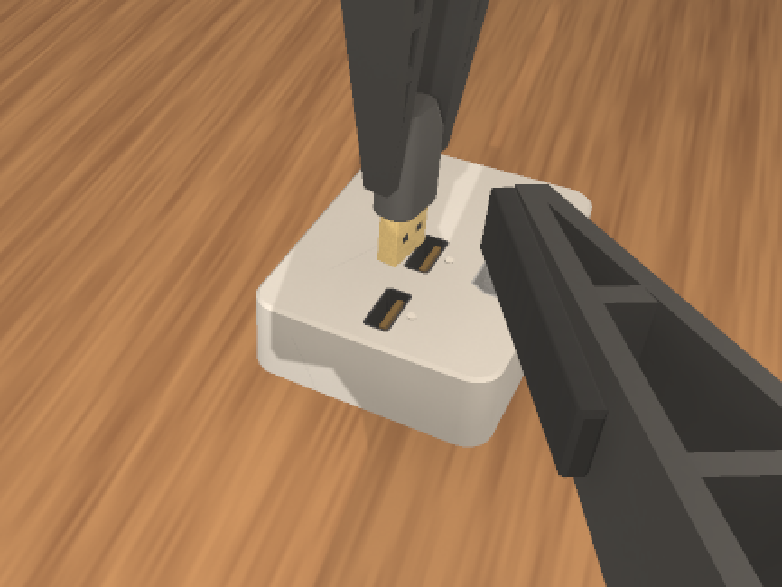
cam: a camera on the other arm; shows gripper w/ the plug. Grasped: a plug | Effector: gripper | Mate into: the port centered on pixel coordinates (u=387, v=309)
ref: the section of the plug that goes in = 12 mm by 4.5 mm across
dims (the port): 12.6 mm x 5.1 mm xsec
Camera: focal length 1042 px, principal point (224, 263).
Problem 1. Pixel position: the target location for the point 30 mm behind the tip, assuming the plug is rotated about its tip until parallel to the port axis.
(412, 129)

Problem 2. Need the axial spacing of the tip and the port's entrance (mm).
9.4 mm

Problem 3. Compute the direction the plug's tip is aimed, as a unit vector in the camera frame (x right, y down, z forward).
[0.04, 0.80, 0.60]

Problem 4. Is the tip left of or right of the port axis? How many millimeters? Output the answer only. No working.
Right, 1.8 mm

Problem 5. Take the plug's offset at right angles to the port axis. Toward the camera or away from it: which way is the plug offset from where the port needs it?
Away

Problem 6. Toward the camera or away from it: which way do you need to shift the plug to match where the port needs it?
Toward

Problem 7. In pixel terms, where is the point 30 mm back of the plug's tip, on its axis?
(411, 127)

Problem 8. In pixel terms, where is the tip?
(401, 250)

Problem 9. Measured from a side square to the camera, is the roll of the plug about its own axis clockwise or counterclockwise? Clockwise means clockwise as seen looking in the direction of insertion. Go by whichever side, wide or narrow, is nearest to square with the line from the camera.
Clockwise

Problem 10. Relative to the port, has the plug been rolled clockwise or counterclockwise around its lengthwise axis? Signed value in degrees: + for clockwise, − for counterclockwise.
9

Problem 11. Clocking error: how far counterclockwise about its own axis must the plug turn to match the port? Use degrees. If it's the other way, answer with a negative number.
9

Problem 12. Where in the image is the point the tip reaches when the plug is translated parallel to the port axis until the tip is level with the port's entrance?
(398, 284)
